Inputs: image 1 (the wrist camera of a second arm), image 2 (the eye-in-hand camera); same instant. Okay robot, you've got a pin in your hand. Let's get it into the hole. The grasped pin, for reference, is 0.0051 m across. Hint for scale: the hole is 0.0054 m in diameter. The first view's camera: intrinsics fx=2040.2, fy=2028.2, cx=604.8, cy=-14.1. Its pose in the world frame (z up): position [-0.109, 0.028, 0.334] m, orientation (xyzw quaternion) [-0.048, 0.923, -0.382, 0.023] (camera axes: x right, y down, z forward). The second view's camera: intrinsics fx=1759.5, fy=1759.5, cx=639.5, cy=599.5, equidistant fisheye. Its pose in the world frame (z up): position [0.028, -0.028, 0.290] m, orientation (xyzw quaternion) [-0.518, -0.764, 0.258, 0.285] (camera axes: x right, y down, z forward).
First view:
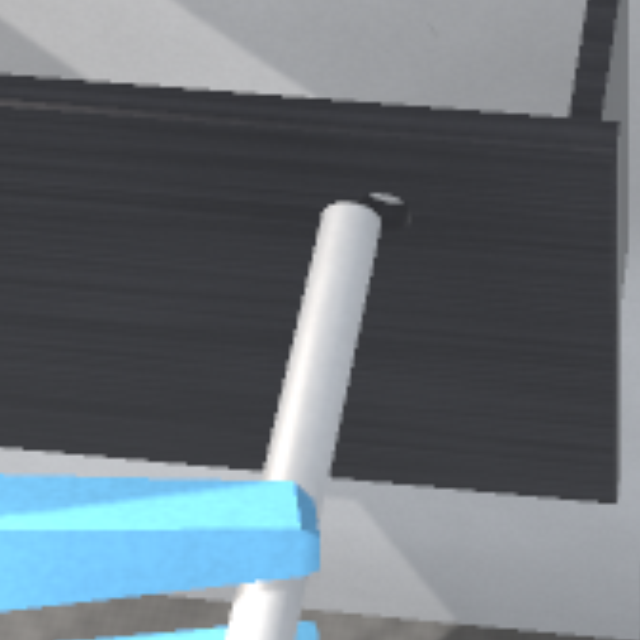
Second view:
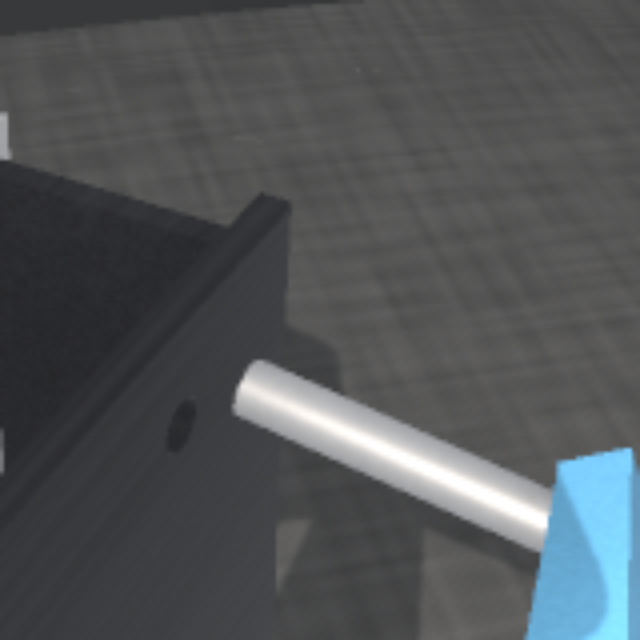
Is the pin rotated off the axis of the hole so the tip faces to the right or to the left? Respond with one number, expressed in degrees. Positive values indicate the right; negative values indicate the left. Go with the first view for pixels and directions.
-1

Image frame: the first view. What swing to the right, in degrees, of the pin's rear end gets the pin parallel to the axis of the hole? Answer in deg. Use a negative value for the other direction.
-1

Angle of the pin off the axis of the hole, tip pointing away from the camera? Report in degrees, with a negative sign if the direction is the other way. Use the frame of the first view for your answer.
-7

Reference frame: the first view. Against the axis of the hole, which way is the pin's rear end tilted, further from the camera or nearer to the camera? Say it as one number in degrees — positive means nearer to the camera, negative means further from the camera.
-7

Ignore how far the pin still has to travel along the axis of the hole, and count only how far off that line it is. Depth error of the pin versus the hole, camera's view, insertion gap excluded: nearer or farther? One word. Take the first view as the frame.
nearer

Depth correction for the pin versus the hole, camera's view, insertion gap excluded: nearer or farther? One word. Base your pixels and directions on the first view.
farther
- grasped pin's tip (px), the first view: (352, 216)
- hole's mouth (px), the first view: (382, 212)
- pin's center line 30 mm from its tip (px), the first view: (280, 546)
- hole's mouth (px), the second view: (181, 426)
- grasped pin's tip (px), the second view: (245, 386)
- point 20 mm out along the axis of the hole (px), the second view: (387, 498)
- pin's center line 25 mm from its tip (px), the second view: (515, 507)
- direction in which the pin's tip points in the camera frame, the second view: [-0.91, -0.41, 0.02]
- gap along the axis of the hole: 6.7 mm
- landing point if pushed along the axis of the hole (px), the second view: (176, 362)
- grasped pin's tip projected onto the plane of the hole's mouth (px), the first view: (367, 157)
